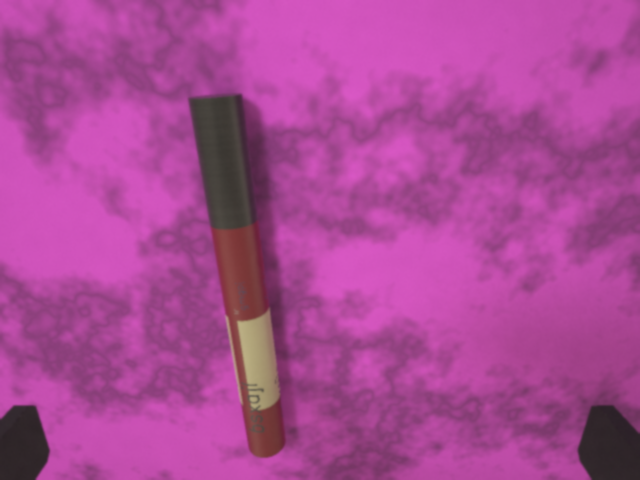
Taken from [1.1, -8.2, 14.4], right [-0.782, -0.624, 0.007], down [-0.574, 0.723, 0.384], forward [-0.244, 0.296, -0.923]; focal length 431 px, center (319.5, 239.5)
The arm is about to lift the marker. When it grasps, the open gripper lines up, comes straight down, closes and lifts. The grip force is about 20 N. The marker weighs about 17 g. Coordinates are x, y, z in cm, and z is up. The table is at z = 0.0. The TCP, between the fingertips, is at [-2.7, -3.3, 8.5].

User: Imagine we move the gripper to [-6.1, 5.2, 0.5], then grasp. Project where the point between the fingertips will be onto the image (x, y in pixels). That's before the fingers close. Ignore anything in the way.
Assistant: [255, 437]

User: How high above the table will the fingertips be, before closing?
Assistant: 0.5 cm

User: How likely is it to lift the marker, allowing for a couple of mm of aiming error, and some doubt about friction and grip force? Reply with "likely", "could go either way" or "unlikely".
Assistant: likely

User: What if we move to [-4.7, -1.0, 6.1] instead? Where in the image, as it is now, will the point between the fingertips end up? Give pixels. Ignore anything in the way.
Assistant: [323, 443]

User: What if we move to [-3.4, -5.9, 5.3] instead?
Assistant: [408, 272]

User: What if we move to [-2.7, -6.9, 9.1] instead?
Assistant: [468, 314]

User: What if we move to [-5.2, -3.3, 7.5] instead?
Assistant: [403, 447]

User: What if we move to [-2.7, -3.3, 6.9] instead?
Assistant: [315, 370]
